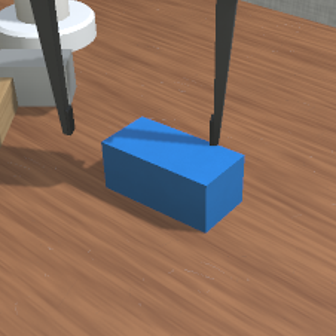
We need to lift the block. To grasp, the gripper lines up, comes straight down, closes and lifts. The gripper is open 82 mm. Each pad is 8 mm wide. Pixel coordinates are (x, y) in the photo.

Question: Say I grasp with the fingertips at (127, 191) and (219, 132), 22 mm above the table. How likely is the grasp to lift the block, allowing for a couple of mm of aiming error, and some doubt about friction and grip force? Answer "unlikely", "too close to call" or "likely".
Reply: likely
